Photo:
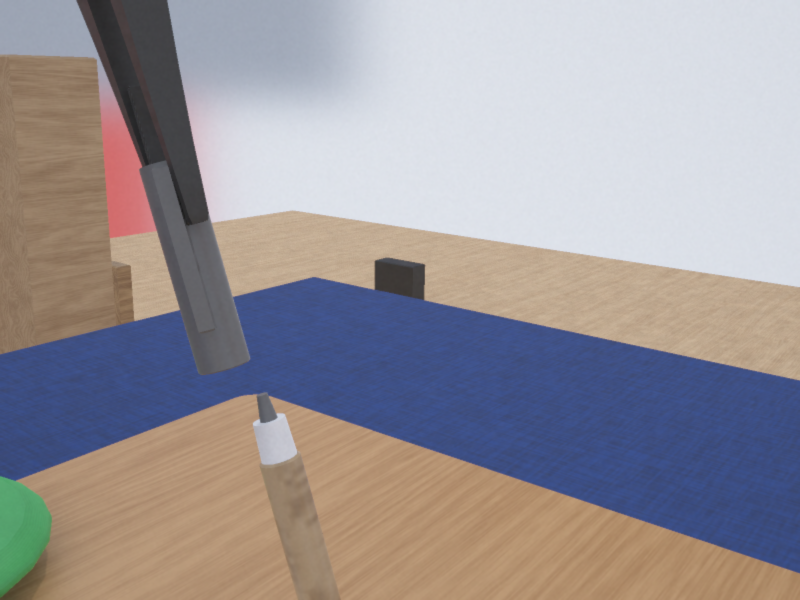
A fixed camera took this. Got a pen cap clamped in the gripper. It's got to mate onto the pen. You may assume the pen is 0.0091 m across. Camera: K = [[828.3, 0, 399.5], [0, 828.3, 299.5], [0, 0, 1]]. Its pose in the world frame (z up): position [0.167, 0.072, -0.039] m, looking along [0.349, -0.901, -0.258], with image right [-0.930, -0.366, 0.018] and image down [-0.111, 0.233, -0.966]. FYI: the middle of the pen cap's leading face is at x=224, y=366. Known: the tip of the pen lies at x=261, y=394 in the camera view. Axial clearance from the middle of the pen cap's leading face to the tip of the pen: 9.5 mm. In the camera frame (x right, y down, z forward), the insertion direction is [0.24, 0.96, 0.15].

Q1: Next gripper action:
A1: Move the pen cap 6.7 mm right and 1.9 mm away from the camera. Then guide it straight on.
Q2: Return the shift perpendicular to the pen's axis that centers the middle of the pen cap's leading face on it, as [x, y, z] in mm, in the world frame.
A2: [-4.1, -5.5, 1.2]
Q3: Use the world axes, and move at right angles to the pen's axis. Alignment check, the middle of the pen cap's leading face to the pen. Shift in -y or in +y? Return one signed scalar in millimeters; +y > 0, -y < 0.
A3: -5.5
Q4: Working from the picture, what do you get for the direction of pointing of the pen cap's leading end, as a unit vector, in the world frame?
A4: [-0.29, 0.02, -0.96]
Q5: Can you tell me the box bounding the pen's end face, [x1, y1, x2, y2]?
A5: [256, 392, 267, 396]
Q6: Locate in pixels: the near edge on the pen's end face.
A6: x=262, y=395
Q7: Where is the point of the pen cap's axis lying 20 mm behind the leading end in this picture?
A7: x=201, y=286
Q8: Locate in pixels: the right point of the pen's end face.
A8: x=267, y=392
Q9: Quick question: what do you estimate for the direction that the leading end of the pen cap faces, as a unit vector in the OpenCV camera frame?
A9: [0.25, 0.96, 0.13]
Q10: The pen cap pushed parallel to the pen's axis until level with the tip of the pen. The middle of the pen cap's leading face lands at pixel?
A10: x=235, y=403
